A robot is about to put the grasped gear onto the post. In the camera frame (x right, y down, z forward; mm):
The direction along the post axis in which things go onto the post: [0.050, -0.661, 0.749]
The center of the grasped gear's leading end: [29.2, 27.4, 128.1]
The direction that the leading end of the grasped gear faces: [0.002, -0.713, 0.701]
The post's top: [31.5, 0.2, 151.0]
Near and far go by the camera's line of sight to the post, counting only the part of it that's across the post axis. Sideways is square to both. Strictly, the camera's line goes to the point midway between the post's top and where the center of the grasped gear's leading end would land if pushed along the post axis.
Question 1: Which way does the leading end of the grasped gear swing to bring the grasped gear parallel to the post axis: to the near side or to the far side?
Far side
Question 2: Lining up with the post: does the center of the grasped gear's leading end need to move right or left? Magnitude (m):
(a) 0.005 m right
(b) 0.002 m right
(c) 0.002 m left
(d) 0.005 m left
b
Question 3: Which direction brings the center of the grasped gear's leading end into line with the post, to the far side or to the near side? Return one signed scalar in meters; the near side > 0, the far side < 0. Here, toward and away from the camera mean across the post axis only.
0.005
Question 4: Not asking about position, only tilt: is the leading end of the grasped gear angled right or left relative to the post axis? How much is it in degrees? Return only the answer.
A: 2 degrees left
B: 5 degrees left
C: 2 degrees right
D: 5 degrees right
A
